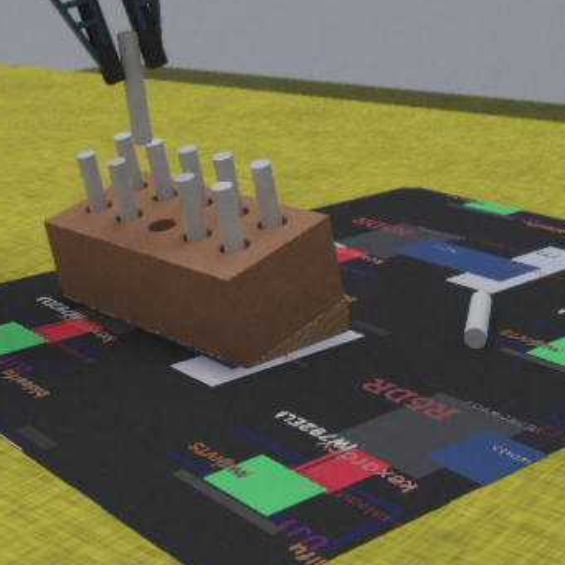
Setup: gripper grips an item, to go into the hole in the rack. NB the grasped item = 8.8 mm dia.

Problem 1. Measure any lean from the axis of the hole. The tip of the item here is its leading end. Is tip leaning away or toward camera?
toward
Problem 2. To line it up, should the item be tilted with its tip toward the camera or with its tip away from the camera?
Tilt it 5° with its tip away from the camera.
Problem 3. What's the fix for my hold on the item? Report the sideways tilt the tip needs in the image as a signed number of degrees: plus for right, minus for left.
5°
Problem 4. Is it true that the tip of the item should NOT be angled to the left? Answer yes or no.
yes
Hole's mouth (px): (161, 224)
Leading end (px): (142, 142)
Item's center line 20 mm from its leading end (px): (136, 98)
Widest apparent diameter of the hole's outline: 29 px
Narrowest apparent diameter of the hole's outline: 12 px
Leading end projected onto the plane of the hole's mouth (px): (162, 225)
